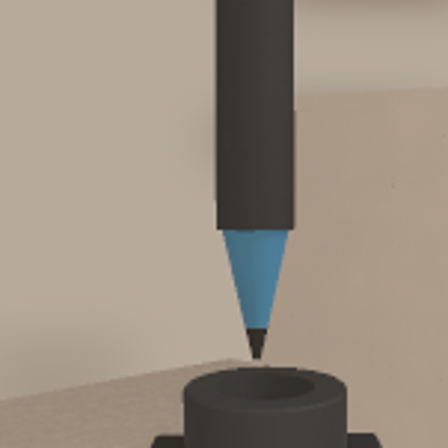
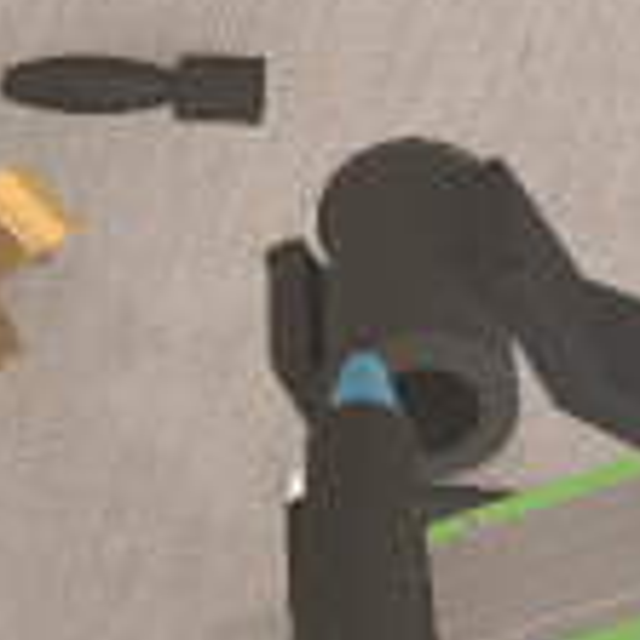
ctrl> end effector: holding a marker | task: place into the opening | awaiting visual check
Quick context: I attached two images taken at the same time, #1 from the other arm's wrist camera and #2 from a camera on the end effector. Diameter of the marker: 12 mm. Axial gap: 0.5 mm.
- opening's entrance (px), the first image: [265, 386]
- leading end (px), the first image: [256, 359]
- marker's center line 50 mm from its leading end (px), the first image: [254, 33]
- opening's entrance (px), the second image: [423, 412]
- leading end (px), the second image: [364, 339]
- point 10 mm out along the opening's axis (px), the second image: [426, 466]
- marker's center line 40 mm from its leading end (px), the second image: [359, 565]
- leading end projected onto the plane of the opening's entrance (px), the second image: [364, 336]
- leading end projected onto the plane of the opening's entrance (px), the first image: [256, 363]
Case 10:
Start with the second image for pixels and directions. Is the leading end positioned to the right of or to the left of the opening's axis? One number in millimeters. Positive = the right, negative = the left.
-6.6
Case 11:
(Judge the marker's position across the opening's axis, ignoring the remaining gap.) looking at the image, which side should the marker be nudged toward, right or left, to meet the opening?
right
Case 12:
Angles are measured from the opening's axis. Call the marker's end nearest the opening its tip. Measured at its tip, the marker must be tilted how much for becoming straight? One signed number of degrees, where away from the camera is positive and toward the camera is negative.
-3.1°
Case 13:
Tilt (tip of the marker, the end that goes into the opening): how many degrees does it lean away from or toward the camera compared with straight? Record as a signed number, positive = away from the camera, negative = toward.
3.1°
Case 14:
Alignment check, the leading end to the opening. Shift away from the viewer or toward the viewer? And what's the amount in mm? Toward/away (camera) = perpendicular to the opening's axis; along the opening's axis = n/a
away, 11.9 mm
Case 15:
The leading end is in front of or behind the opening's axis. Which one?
in front
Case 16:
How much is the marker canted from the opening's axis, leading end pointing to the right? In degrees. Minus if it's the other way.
1.3
